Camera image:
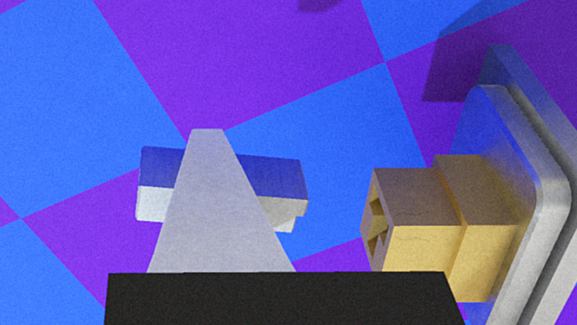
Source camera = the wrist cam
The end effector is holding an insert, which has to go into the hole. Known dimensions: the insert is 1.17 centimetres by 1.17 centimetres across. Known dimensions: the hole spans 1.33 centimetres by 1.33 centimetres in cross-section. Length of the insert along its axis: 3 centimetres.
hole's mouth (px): (375, 227)
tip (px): (298, 203)
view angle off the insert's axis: 76.1°
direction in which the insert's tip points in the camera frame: [0.99, 0.09, 0.09]
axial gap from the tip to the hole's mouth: 19 mm
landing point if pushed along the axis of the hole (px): (398, 202)
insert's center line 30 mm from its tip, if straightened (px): (138, 203)
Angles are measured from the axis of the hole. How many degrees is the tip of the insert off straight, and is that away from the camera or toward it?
3.8°, away from the camera
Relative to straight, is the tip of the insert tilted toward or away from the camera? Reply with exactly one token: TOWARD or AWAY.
AWAY
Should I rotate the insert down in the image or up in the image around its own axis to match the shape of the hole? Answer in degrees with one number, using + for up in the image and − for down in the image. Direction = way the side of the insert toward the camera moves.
0.0
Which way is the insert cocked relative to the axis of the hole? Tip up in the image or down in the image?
down
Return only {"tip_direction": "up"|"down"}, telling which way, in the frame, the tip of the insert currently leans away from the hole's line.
{"tip_direction": "down"}
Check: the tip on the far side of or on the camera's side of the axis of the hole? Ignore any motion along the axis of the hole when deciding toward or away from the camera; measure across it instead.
camera's side
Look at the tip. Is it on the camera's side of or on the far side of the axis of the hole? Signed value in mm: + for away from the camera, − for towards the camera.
-16
